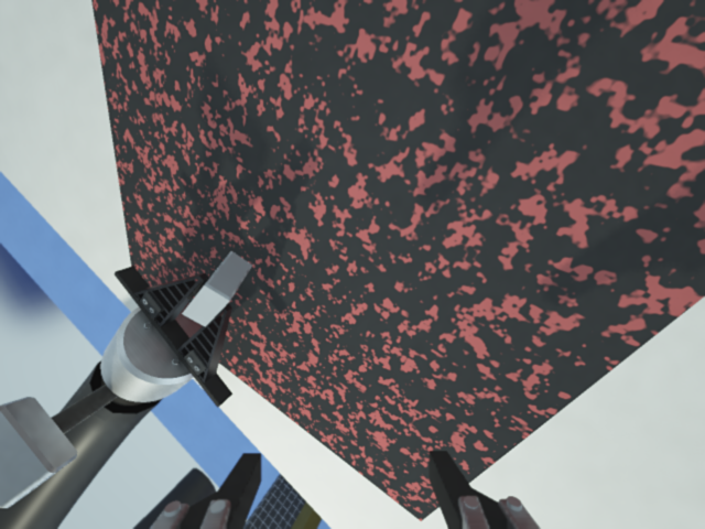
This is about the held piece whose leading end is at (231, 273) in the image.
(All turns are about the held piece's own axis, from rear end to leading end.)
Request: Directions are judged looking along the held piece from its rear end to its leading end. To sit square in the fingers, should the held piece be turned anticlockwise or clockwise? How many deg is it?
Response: Anticlockwise, 23.9 deg
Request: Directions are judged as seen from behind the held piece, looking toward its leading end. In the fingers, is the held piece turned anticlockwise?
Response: No
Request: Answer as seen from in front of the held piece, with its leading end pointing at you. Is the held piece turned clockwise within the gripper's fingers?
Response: No
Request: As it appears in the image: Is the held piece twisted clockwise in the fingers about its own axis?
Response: No
